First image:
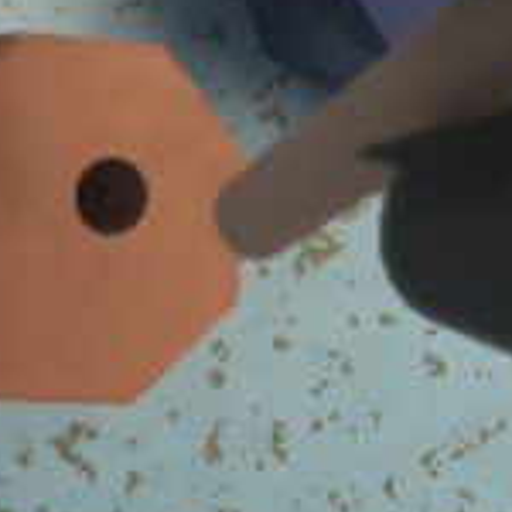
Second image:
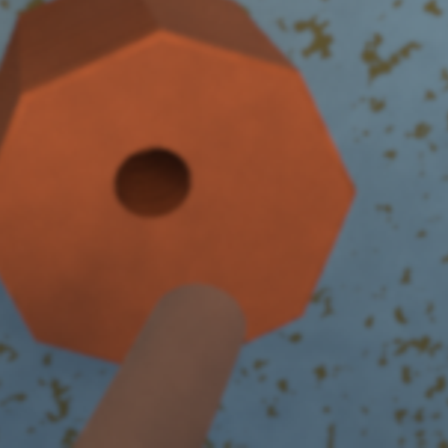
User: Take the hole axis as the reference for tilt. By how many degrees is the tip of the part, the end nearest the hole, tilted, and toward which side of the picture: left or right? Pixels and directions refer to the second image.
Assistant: 17° to the right

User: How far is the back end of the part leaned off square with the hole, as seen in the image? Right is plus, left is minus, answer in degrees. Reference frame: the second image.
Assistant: -17°

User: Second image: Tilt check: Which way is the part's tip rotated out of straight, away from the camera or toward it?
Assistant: The tip is rotated 7° away from the camera.

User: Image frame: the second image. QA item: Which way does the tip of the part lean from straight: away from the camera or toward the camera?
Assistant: The tip leans 7° away from the camera.
